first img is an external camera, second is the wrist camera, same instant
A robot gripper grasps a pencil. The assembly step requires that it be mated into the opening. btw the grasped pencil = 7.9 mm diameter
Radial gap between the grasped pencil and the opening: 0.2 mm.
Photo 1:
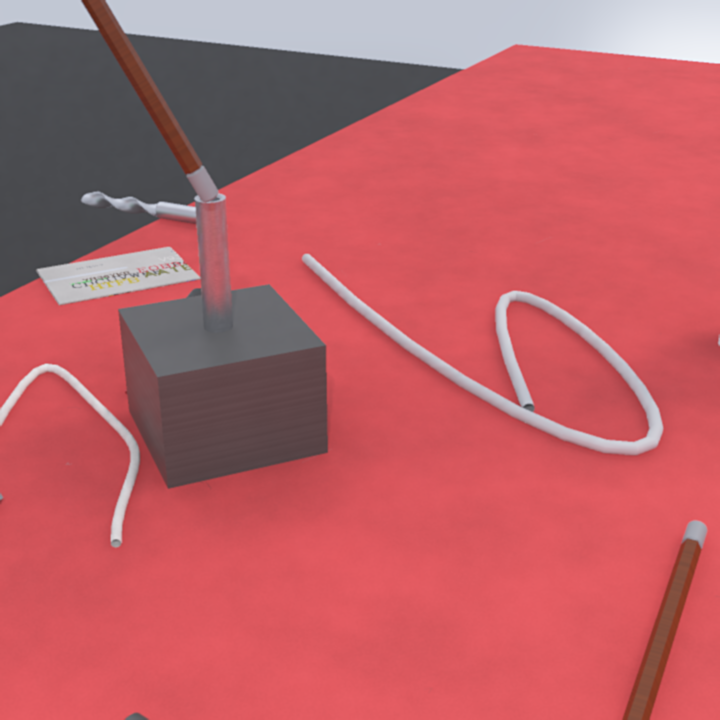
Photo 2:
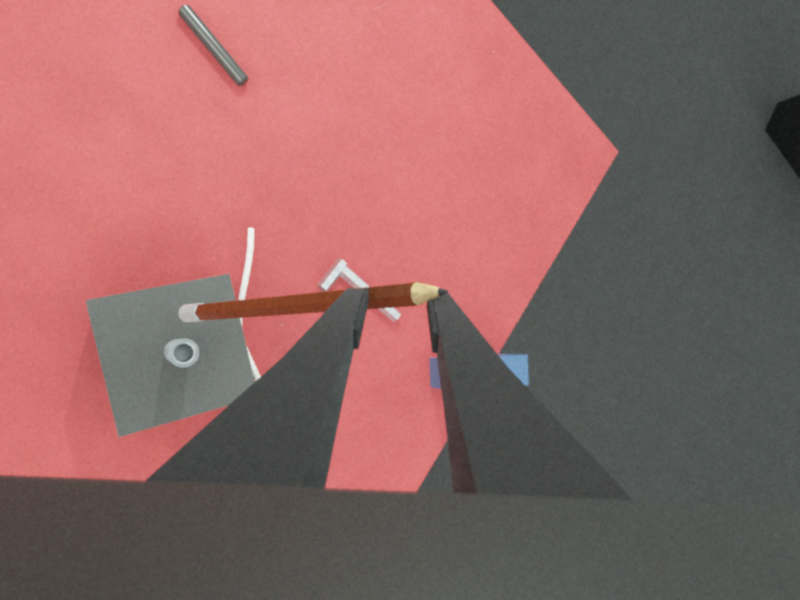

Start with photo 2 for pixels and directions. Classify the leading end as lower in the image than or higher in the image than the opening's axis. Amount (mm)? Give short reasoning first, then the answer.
Leading end at (185, 313), opening at (183, 352)
Gap along the axis ≈ 5.6 mm
Pushed straight in, it lands at (185, 314)
Its miss has a component of 38.9 px up in the image
Scale that way ≈ 2.24 px/mm
Offset = 38.9 / 2.24 = 17.4 mm
Answer: Higher, 17.4 mm

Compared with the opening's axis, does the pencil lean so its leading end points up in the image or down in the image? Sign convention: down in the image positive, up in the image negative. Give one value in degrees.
1

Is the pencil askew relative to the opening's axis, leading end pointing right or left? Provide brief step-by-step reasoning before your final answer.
Leading end at (185, 313)
50 mm back along its center line: (256, 307)
If it were straight, that would be at (195, 306)
The difference has a component of 62.5 px right
At about 2.83 px/mm, that's 62.5 / 2.83 = 22.1 mm
Its back end leans asin(22.1 / 50) = 26° that way, so its leading end points left
Answer: Left

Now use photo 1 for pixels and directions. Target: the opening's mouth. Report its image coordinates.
(210, 197)

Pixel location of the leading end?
(211, 198)

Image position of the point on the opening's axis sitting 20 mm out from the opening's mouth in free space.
(207, 151)

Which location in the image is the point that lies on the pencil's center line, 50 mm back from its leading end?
(145, 88)

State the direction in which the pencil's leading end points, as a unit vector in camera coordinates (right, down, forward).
[0.43, 0.77, 0.47]

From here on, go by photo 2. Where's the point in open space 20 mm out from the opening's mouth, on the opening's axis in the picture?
(186, 353)

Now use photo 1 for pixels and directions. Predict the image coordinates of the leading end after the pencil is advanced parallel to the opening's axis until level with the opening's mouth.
(212, 211)

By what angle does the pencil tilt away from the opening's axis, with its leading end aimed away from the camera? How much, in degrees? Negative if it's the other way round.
1

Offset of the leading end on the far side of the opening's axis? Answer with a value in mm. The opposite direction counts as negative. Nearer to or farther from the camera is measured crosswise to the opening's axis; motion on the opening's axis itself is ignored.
-17.4

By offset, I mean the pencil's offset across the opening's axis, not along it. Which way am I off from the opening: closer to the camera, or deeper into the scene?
Closer to the camera.

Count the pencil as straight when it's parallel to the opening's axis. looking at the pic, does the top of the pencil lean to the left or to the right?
left

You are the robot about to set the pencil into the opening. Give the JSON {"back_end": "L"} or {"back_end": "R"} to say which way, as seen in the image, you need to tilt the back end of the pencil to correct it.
{"back_end": "R"}
